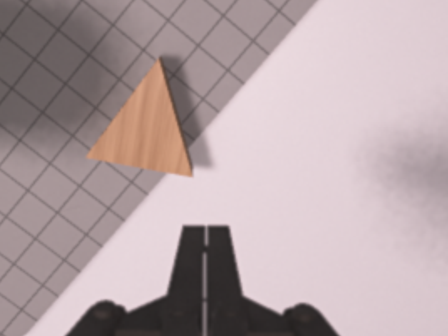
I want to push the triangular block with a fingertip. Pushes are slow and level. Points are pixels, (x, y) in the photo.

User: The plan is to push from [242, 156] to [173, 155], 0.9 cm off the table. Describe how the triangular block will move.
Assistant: It slides, and turns clockwise by about 25° (seen from above).
